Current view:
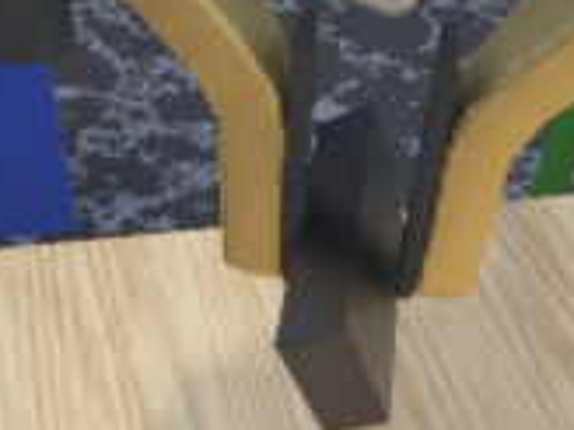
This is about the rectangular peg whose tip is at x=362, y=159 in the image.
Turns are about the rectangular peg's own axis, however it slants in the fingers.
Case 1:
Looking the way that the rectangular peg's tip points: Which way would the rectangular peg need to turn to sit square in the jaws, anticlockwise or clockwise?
clockwise
